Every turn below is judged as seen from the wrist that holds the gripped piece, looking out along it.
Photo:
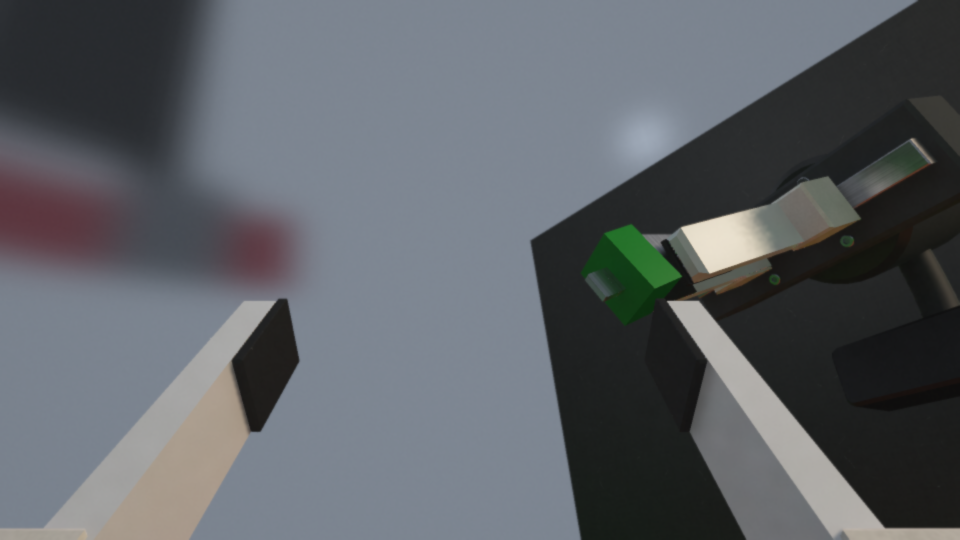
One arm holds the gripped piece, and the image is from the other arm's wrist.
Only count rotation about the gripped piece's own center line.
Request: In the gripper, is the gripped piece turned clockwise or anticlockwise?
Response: clockwise
